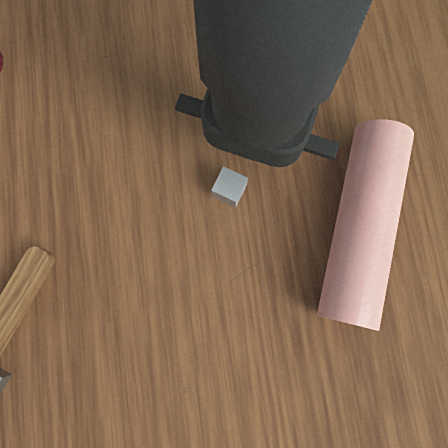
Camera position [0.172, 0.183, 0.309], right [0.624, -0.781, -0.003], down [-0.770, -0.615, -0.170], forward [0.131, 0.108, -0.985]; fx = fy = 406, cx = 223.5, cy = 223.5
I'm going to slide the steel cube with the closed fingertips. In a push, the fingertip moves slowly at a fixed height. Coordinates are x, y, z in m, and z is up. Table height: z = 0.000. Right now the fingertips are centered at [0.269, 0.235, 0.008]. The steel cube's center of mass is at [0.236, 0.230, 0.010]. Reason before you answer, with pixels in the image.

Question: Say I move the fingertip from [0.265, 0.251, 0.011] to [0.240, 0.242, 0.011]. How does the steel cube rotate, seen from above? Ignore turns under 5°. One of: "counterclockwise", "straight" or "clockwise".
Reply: Center of mass: [229, 187]
Path: [232, 142] to [220, 174]
Looking along the push, its line passes 0.010 m right of the center of mass.
Pushing on the right turns it counterclockwise.
Answer: counterclockwise
